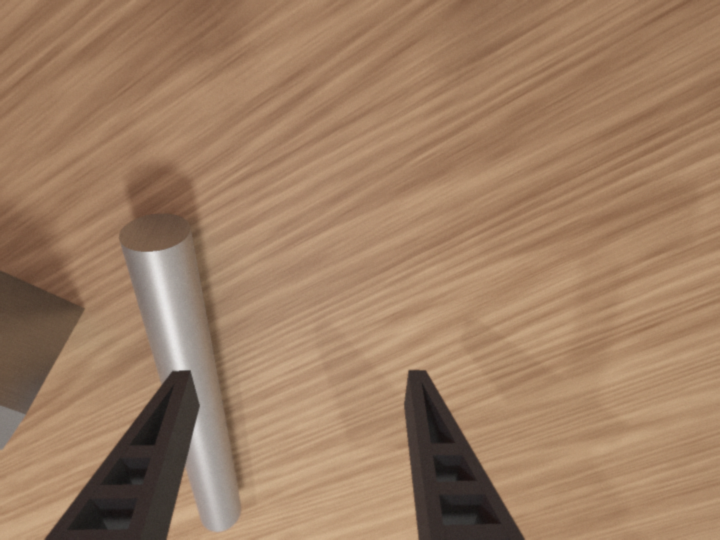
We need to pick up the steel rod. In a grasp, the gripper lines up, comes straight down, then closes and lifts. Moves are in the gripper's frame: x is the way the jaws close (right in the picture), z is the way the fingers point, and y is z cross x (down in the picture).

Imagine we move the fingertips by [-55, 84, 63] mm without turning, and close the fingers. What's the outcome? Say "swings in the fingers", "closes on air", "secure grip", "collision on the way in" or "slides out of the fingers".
secure grip

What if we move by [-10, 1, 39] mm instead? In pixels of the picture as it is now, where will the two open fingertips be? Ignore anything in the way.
[192, 293] and [365, 294]

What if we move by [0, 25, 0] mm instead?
[209, 441] and [399, 440]

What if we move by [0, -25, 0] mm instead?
[177, 320] and [414, 320]

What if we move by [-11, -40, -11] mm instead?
[94, 305] and [374, 306]
